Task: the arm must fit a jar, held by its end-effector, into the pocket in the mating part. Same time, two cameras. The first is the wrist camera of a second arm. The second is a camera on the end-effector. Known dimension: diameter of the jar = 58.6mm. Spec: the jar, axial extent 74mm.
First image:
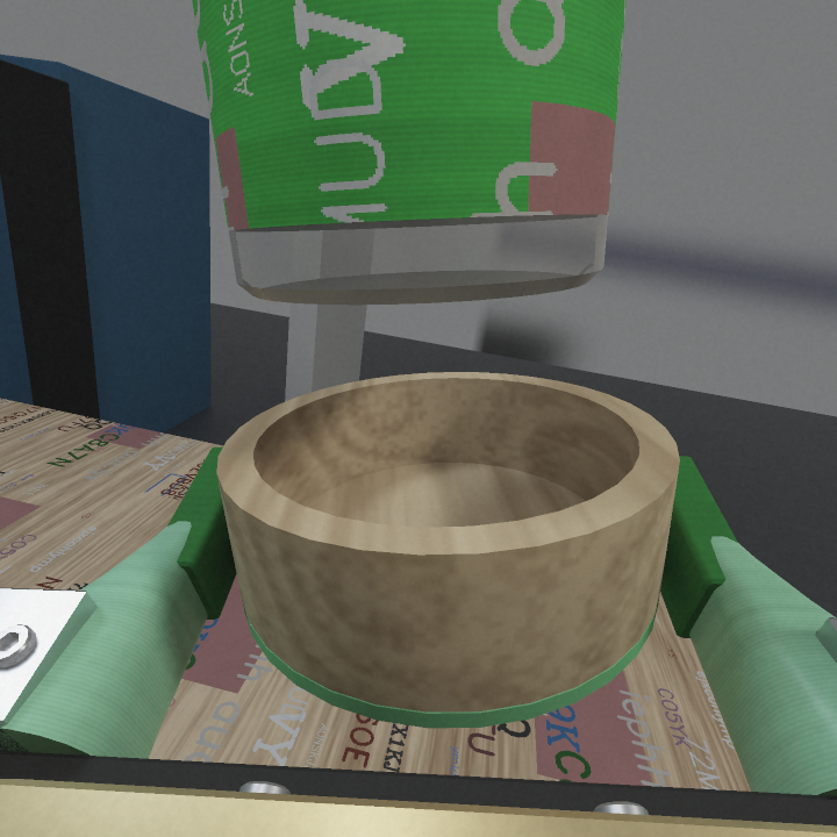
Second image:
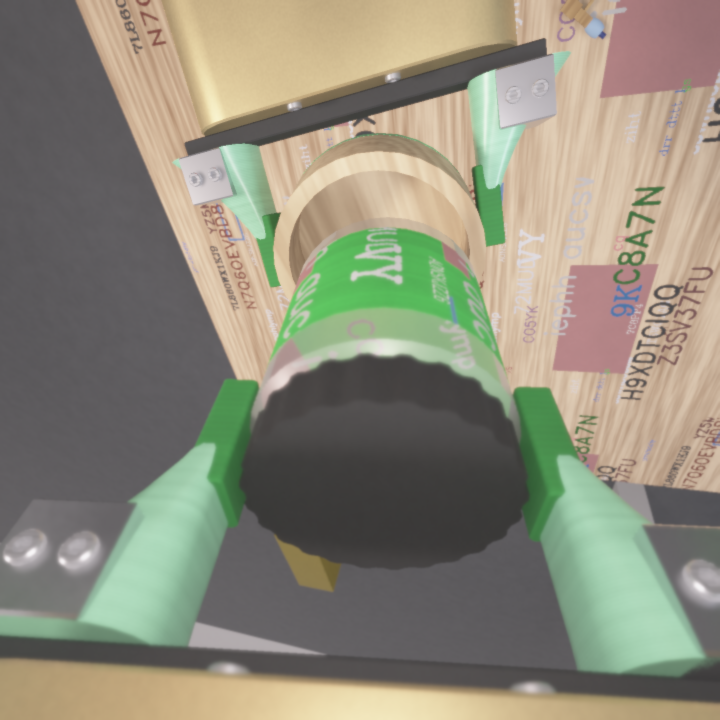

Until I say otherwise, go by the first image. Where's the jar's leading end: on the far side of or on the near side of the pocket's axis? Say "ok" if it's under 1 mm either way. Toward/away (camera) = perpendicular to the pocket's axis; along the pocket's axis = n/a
Far side

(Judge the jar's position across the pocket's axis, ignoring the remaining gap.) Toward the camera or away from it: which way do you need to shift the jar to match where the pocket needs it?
Toward

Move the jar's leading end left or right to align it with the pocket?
Right

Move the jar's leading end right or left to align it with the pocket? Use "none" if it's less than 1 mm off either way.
Right

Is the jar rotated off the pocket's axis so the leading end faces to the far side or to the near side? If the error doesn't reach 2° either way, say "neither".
neither

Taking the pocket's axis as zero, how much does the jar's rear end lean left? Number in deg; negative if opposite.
0
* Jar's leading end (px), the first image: (419,282)
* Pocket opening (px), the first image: (442,427)
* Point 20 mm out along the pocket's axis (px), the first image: (439,318)
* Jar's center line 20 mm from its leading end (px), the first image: (414,150)
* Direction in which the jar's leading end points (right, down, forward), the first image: [0.04, 0.94, 0.34]
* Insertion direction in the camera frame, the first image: [0.04, 0.94, 0.34]
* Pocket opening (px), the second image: (378,264)
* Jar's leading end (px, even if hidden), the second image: (386,302)
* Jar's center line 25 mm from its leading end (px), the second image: (385,349)
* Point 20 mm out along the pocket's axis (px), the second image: (376,291)
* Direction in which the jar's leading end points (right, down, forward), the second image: [0.06, -0.63, 0.77]
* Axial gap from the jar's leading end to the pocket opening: 25.8 mm
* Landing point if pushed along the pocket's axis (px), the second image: (387,266)
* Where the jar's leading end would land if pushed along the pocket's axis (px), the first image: (425,425)
